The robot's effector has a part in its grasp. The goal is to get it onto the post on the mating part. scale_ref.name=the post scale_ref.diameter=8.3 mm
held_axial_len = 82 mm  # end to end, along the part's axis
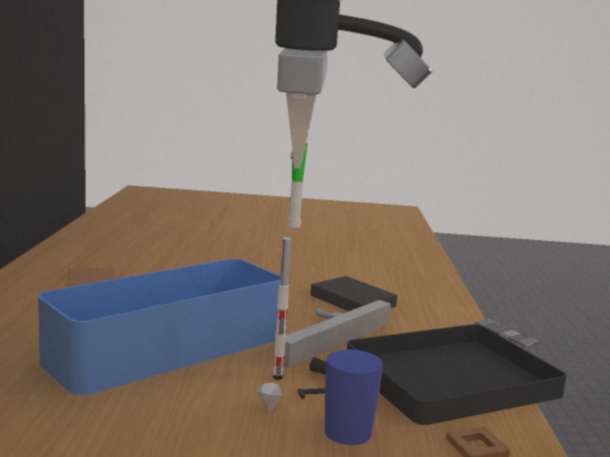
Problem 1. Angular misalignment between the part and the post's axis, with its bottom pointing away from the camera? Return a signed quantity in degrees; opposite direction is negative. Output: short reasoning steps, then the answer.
If it were straight, the part would be seen about 76° from end-on
It's seen about 84° from end-on
Its rear end leans 84 - 76 = 8° away from the camera, so its bottom points towards the camera
=> -8
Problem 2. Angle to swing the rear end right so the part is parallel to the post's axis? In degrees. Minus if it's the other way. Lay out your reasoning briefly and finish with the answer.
Bottom at [293, 227]
50 mm back along its center line: [297, 175]
If it were straight, that would be at [297, 176]
The difference has a component of 0.4 px right
At about 1.04 px/mm, that's 0.4 / 1.04 = 0.4 mm
Its rear end leans asin(0.4 / 50) = 0° that way
=> 0
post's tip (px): [286, 238]
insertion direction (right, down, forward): [-0.07, 0.97, 0.24]
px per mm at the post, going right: 1.0
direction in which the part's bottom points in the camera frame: [-0.08, 0.99, 0.10]
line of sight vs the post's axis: 75°
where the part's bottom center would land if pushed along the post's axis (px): [293, 237]
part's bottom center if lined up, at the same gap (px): [287, 227]
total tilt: 8°
